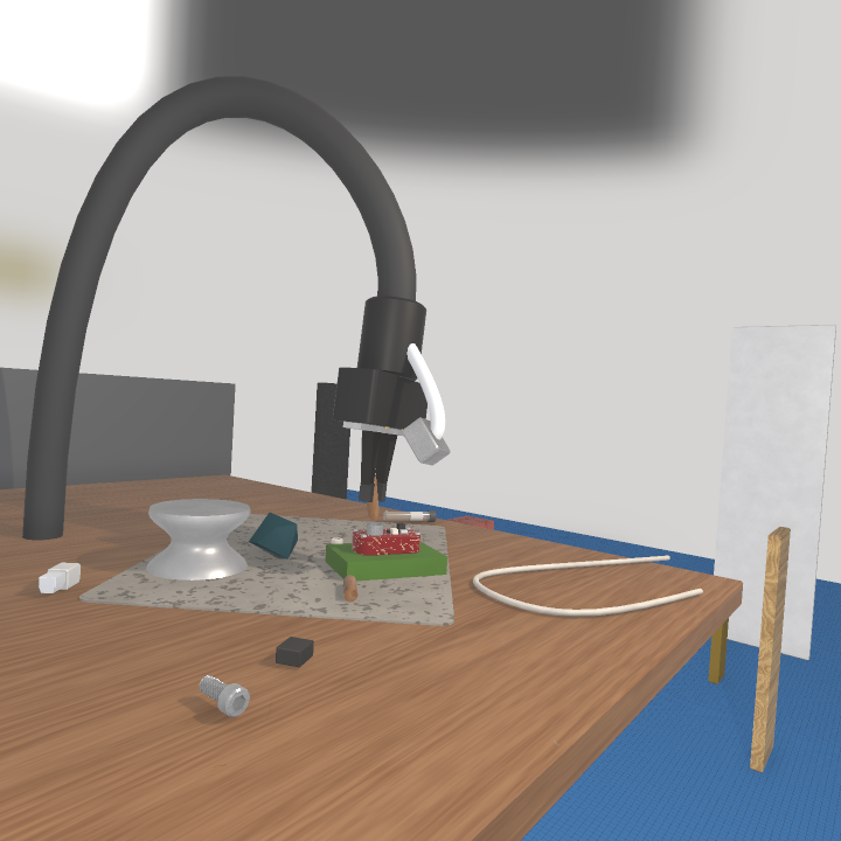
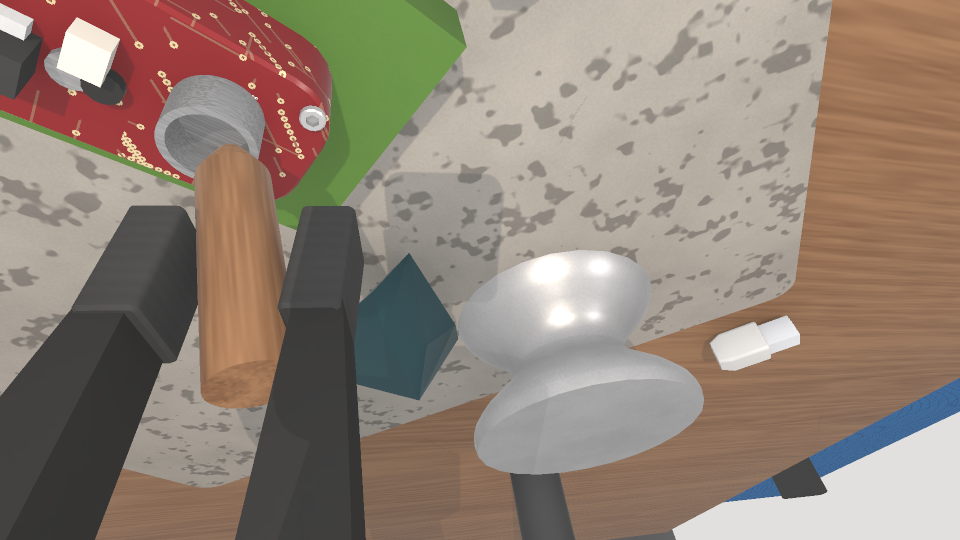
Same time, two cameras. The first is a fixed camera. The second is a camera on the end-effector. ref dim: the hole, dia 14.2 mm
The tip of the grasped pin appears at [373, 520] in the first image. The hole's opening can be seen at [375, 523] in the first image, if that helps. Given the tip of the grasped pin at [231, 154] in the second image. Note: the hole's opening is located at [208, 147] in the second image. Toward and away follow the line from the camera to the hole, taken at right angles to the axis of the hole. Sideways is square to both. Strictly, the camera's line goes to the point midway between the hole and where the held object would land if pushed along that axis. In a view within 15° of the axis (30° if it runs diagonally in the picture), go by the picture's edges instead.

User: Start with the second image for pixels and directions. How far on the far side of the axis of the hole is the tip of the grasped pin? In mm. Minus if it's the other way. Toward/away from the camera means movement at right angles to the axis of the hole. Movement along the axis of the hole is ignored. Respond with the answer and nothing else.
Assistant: -3.7

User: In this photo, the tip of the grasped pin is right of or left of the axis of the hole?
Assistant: Right

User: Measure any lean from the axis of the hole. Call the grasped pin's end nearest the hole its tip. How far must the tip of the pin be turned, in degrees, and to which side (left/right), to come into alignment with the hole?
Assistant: 11 degrees, right

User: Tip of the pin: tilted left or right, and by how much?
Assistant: Left by 11°
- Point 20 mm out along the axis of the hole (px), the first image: [376, 504]
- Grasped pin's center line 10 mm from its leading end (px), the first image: [373, 511]
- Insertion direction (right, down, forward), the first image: [-0.06, 1.00, 0.03]
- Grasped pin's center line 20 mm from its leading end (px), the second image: [239, 234]
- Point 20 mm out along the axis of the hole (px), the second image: [185, 224]
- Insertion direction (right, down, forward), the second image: [-0.15, -0.76, 0.63]
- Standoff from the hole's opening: 4.2 mm
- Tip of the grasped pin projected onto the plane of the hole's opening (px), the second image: [234, 140]
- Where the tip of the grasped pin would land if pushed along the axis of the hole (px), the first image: [373, 524]

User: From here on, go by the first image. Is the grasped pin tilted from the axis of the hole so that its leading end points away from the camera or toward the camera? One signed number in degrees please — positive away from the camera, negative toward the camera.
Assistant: 8

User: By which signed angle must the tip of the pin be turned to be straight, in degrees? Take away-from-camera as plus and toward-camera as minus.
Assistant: -8°

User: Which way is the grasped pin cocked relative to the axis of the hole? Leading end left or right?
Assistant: Right

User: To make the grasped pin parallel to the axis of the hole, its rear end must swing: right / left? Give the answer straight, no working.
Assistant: Right
